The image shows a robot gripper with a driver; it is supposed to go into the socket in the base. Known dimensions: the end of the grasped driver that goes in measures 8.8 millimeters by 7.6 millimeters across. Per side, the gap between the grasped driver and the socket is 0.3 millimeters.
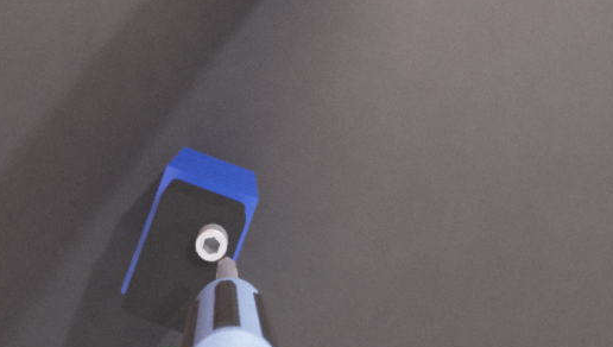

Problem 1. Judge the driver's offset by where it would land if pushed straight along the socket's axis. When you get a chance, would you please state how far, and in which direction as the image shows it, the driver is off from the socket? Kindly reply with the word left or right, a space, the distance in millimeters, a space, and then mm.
right 8.6 mm
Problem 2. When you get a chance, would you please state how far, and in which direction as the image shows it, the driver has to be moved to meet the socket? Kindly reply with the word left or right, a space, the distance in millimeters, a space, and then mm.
left 8.6 mm
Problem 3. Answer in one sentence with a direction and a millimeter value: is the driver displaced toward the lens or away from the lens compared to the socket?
It is displaced 1.8 mm toward the lens.
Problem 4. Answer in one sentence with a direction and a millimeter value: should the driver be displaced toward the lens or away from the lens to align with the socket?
It should be displaced 1.8 mm away from the lens.
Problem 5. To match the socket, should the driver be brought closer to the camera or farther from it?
Farther
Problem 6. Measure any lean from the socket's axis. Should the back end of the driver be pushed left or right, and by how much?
Left, 2°
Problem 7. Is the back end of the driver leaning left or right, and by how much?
Right, 2°
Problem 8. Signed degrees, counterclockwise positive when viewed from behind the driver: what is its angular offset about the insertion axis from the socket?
+18
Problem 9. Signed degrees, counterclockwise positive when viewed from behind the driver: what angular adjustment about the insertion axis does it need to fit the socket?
-18
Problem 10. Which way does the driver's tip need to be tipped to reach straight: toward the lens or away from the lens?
Toward the lens, by 8°.
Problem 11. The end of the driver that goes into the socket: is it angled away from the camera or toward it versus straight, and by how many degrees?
Away from the camera, 8°
